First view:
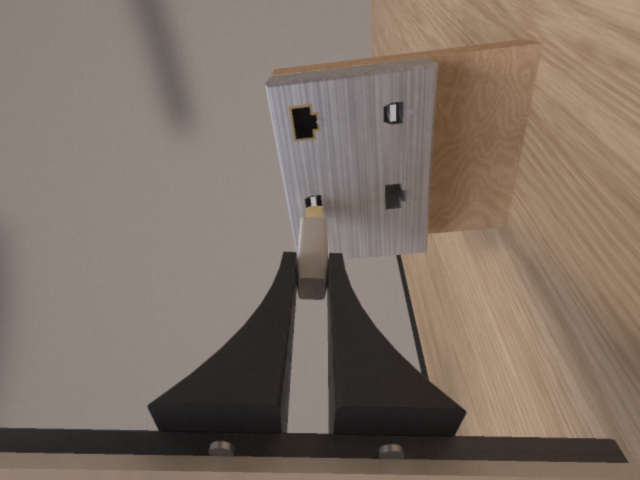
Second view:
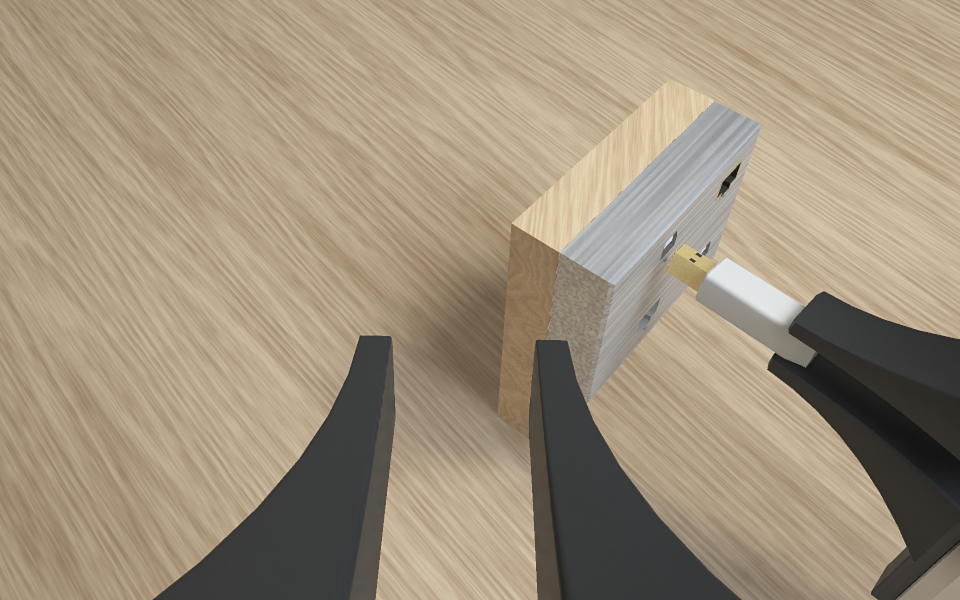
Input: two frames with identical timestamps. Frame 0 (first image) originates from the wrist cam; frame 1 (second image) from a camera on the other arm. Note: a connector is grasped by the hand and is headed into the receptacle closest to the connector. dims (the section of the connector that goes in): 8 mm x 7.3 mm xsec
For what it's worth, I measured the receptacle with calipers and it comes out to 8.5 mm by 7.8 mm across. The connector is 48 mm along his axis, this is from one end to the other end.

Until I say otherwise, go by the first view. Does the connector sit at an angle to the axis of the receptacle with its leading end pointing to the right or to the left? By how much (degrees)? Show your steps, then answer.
Leading end at [314, 213]
30 mm back along its center line: [312, 255]
If it were straight, that would be at [311, 251]
The difference has a component of 1.5 px to the right
At about 2.61 px/mm, that's 1.5 / 2.61 = 0.6 mm
Its rear end leans asin(0.6 / 30) = 1° that way, so its leading end points to the left
Answer: left, 1 deg
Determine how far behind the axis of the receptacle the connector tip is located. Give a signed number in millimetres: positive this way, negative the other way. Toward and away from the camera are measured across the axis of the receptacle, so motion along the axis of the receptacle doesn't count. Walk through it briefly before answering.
The first view: leading end at [314, 213], receptacle at [313, 203]
The second view: leading end at [676, 256], receptacle at [669, 244]
Let g be the gap along the axis, d the offset away from the first view's camera, and s the offset to the right in the first view
s ≈ 0.5 mm
In the first view it looks 4.1 mm out along the axis: 0.47 g + 0.88 d = 4.1
In the second view it looks 3.5 mm out along the axis: 0.97 g - 0.18 d + 0.14 s = 3.5
Solving: g = 4.0 mm, d = 2.5 mm
Answer: 2.5
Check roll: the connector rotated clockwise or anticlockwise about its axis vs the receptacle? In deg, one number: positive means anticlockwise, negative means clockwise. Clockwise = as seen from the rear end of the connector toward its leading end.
-8
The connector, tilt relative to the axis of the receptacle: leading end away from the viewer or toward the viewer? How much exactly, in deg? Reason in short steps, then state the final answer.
If it were straight, the connector would be seen about 30° from end-on
It's seen about 33° from end-on
Its rear end leans 33 - 30 = 3° away from the viewer, so its leading end points toward the viewer
Answer: toward, 3 deg
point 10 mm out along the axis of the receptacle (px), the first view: [312, 214]
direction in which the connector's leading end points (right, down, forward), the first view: [0.00, -0.59, 0.80]
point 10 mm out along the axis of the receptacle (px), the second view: [698, 261]
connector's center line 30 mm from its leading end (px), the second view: [762, 312]
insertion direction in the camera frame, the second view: [-0.77, -0.51, 0.37]
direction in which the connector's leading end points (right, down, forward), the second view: [-0.73, -0.55, 0.39]
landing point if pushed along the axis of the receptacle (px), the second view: [664, 249]
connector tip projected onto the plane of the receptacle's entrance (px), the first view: [314, 208]
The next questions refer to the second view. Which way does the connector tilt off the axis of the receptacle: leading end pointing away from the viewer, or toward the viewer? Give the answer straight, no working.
away
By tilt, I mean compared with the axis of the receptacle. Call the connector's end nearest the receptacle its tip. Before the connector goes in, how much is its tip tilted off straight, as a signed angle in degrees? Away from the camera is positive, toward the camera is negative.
+2°
